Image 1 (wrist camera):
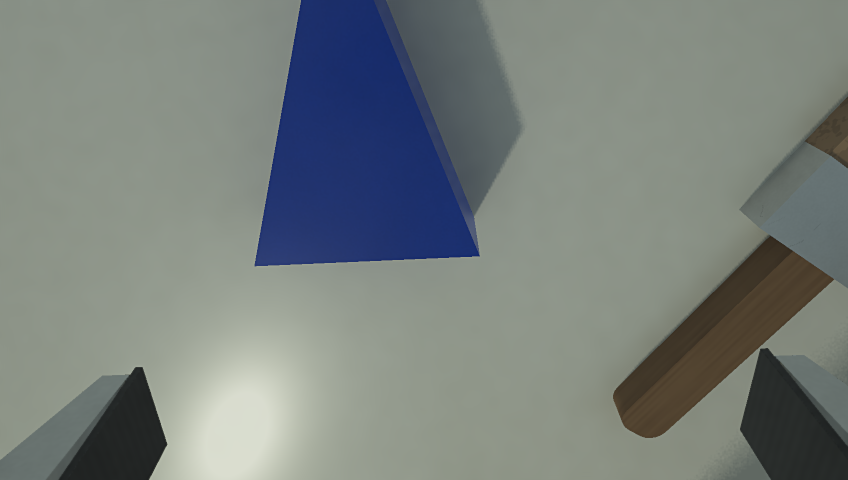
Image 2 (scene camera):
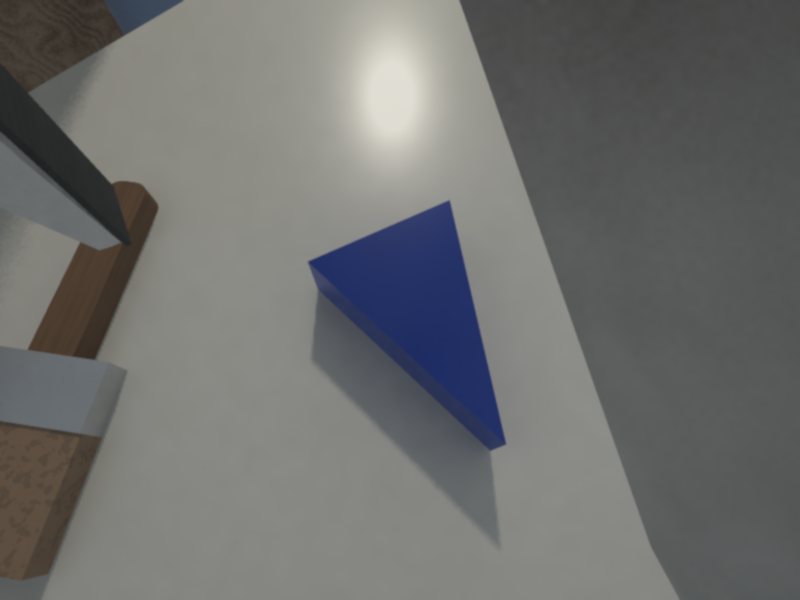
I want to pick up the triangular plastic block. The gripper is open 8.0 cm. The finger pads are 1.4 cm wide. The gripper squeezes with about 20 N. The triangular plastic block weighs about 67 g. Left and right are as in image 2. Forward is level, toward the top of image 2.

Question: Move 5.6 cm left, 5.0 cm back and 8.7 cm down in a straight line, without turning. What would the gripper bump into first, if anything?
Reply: Nothing
